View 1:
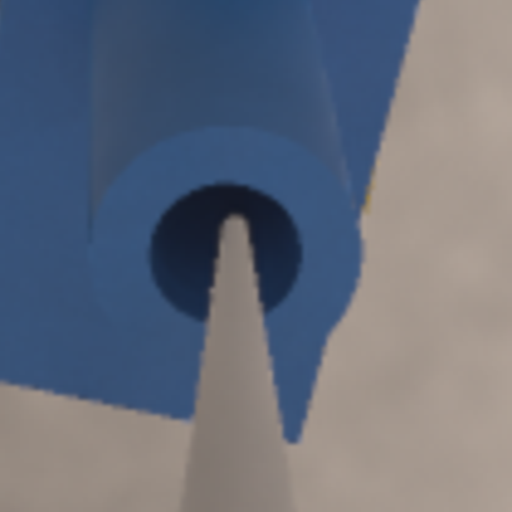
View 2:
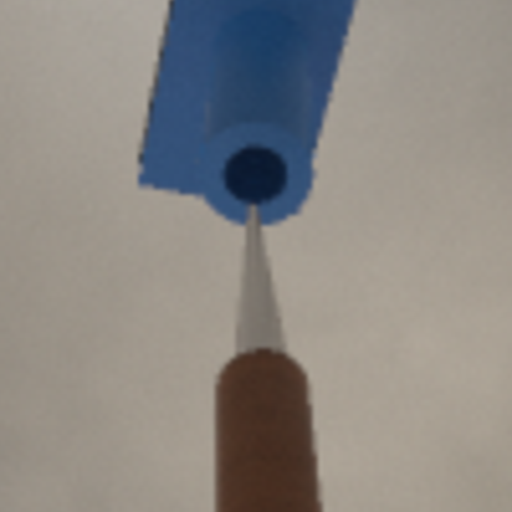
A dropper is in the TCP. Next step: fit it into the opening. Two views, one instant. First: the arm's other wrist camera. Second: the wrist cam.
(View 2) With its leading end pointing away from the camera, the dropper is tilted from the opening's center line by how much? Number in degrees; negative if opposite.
1
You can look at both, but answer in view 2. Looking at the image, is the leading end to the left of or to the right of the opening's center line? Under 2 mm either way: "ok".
ok
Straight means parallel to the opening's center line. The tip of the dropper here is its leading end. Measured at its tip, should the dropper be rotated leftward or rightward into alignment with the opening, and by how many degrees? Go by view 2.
Rightward, 2°
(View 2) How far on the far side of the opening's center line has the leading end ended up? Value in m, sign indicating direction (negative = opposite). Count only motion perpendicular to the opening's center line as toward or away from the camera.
0.0039
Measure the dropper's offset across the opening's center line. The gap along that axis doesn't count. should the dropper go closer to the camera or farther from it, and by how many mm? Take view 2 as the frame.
closer to the camera, 3.9 mm
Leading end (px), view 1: [234, 227]
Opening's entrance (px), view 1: [225, 254]
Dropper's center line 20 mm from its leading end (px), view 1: [236, 357]
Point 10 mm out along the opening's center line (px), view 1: [231, 313]
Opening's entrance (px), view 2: [255, 175]
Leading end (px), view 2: [252, 209]
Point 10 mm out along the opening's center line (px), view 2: [254, 203]
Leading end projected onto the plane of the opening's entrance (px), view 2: [253, 196]
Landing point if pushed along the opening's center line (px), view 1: [231, 202]
